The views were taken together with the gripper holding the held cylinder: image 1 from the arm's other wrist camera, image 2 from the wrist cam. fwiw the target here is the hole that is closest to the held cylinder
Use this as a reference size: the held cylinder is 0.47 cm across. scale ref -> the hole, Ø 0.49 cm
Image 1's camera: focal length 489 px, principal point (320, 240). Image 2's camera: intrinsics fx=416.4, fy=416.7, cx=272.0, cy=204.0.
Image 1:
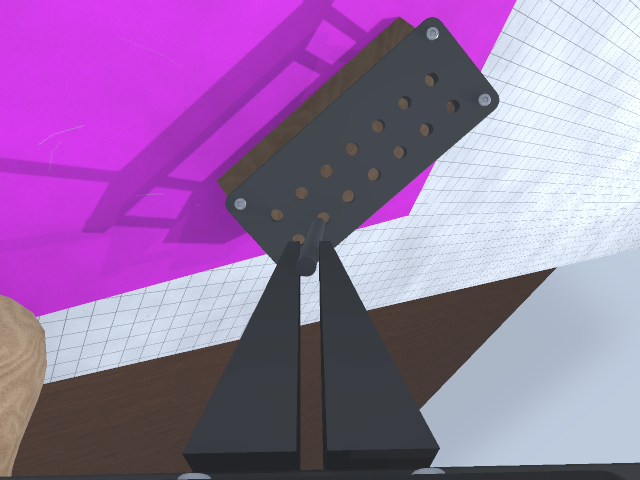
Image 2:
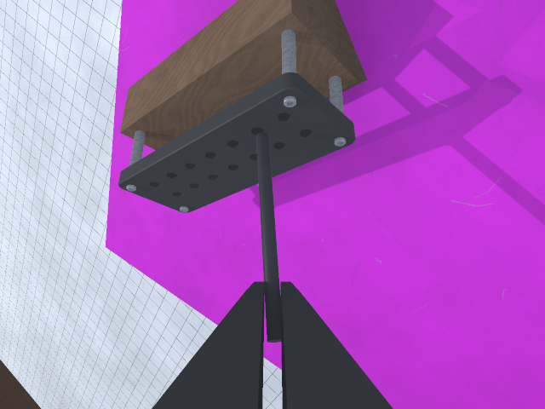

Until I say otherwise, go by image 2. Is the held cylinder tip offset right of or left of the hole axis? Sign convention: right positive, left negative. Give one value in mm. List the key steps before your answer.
Tip at (262, 136), hole at (257, 131)
Gap along the axis ≈ 3.2 mm
Pushed straight in, it lands at (262, 128)
Its miss has a component of 5.1 px right
Scale that way ≈ 2.74 px/mm
Offset = 5.1 / 2.74 = 1.9 mm
Answer: 1.9
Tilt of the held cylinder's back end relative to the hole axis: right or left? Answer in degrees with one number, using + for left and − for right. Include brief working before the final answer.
Tip at (262, 136)
50 mm back along its center line: (270, 269)
If it were straight, that would be at (260, 270)
The difference has a component of 9.9 px right
At about 3.25 px/mm, that's 9.9 / 3.25 = 3.0 mm
Its back end leans asin(3.0 / 50) = 3° that way, so its tip points left
Answer: -3
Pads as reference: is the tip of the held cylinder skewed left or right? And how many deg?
Left, 4°
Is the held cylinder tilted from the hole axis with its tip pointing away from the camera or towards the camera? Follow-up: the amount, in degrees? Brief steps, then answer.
If it were straight, the held cylinder would be seen about 55° from end-on
It's seen about 54° from end-on
Its back end leans 55 - 54 = 1° towards the camera, so its tip points away from the camera
Answer: Away, 1°
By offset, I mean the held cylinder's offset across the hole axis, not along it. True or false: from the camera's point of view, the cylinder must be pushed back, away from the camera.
True
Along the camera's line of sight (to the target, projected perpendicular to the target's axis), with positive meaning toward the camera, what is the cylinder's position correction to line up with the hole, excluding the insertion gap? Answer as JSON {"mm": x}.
{"mm": -1.5}
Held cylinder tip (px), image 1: (318, 223)
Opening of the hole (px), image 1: (323, 218)
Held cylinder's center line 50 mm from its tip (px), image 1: (311, 249)
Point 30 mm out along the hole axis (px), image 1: (326, 228)
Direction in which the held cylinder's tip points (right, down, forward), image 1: [0.04, -0.17, 0.98]
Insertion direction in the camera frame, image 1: [-0.02, -0.15, 0.99]
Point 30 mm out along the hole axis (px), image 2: (256, 205)
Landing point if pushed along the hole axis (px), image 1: (318, 222)
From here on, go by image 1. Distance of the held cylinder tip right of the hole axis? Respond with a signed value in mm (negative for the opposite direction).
-1.9
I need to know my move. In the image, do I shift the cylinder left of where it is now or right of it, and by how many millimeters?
Right of it, 1.9 mm
